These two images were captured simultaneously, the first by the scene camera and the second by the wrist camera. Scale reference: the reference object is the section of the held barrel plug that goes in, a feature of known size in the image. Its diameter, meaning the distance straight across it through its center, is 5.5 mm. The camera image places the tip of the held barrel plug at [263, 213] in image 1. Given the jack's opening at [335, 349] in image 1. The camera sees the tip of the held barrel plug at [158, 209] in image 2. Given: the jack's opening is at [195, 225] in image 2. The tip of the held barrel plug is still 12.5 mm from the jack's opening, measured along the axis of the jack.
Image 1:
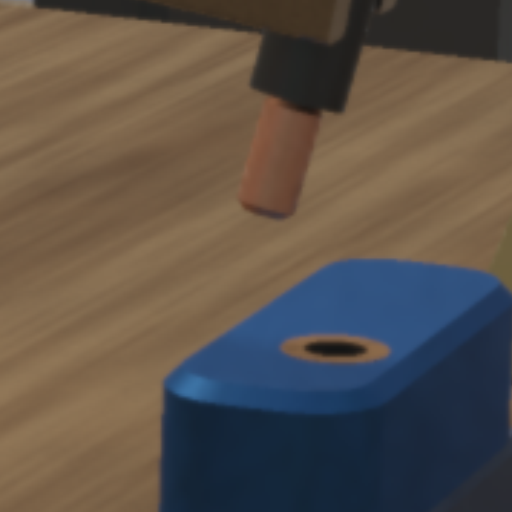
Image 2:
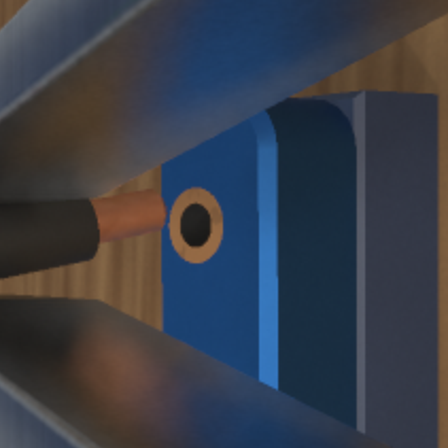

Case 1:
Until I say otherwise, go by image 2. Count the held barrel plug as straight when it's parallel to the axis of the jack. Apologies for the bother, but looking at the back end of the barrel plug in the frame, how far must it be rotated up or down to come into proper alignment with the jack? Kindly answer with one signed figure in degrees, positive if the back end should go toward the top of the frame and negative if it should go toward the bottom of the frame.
+10°
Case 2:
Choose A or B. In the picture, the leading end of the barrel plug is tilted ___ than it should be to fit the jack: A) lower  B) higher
B
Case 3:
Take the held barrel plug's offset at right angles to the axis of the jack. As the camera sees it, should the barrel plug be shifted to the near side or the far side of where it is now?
the far side
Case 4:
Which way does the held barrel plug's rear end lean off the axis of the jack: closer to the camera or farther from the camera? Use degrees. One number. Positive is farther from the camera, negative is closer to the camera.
11
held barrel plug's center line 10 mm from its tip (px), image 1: [293, 109]
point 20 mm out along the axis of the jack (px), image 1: [344, 137]
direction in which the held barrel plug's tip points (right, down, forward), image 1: [-0.29, 0.95, 0.10]
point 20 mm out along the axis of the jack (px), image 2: [77, 226]
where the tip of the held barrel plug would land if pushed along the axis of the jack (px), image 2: [232, 209]
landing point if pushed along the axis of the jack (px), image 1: [258, 346]
